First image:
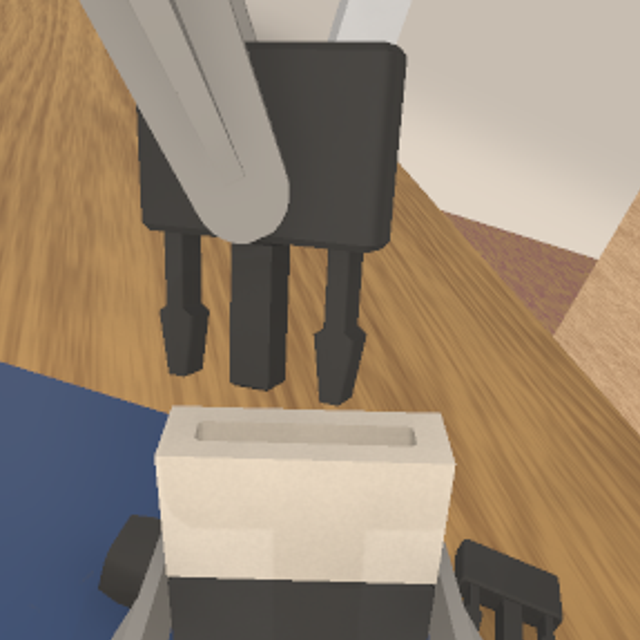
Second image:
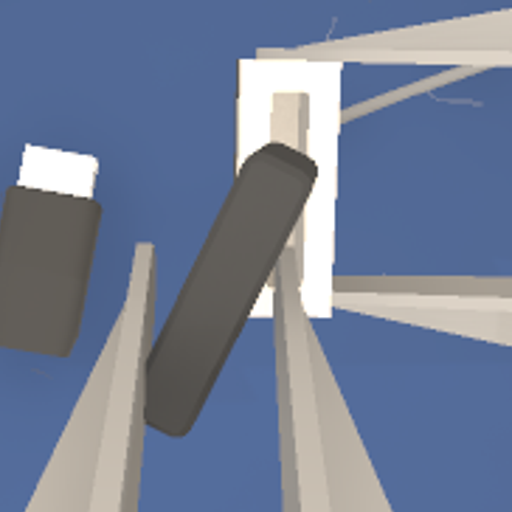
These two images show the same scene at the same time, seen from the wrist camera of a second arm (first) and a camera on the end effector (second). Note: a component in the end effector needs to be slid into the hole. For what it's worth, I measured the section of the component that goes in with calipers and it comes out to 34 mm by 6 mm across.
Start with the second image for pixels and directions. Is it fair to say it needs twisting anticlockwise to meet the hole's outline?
Yes
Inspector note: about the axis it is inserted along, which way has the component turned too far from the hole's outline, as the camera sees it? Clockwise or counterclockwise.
clockwise
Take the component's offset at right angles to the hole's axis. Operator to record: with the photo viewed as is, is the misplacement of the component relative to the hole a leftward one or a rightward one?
Leftward
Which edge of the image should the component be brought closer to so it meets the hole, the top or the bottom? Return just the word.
top
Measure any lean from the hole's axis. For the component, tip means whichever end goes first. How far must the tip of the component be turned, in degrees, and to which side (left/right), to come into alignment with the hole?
8 degrees, left
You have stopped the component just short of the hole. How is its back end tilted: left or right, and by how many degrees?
Left, 8°
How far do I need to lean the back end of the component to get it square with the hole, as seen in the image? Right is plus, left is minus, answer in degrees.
8°
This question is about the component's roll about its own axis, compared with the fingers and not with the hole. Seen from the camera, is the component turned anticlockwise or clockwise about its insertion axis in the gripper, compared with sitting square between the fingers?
Clockwise
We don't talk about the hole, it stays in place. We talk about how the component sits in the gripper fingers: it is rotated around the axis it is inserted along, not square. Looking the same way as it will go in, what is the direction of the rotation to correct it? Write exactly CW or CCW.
CCW
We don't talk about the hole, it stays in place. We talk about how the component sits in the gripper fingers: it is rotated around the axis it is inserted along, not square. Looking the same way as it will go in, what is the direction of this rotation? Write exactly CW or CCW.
CW
